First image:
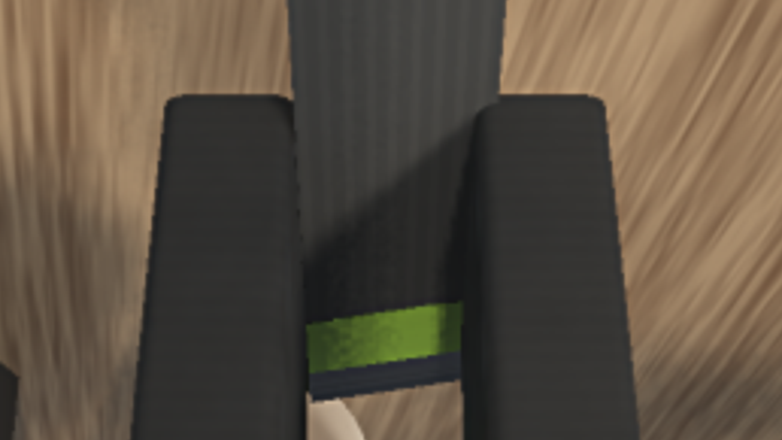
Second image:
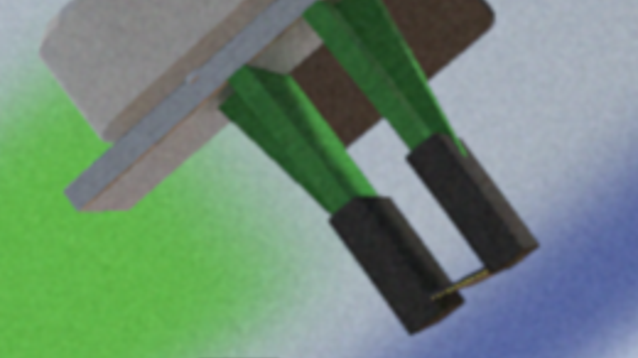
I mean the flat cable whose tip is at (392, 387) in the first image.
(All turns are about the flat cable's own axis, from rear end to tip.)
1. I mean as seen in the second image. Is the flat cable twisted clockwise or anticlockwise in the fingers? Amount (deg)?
10° clockwise
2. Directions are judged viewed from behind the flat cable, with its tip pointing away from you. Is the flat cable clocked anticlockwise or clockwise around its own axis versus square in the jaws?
Anticlockwise
